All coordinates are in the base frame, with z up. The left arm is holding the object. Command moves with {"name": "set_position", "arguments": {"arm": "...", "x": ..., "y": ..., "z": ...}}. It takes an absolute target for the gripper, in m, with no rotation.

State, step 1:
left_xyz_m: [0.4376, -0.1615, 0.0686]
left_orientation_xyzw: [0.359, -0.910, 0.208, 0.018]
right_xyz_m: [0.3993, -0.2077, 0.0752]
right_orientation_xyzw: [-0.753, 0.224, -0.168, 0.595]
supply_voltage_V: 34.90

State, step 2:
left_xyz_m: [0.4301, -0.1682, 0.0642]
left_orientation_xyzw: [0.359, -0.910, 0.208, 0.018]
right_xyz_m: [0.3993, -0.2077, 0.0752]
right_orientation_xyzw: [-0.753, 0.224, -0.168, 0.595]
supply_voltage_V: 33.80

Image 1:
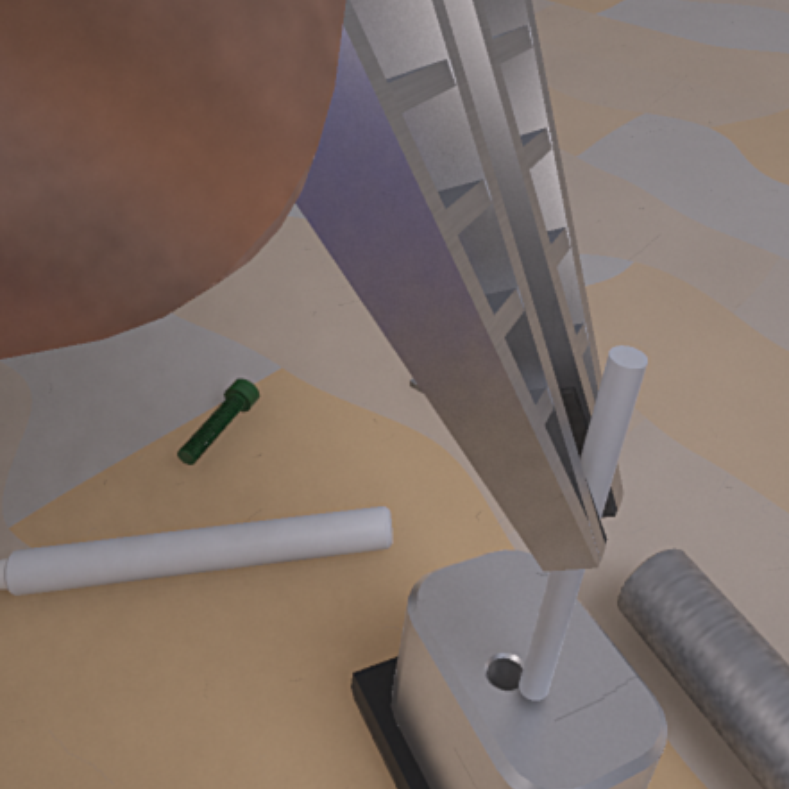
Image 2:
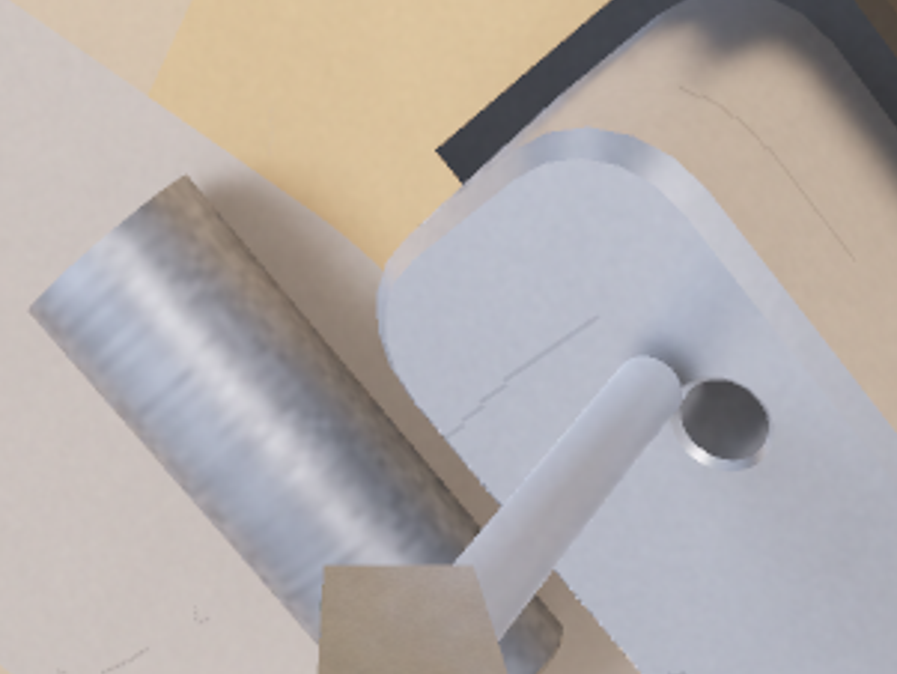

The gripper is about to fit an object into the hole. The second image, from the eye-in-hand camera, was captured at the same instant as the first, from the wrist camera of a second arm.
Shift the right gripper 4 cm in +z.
{"name": "set_position", "arguments": {"arm": "right", "x": 0.3993, "y": -0.2077, "z": 0.1152}}
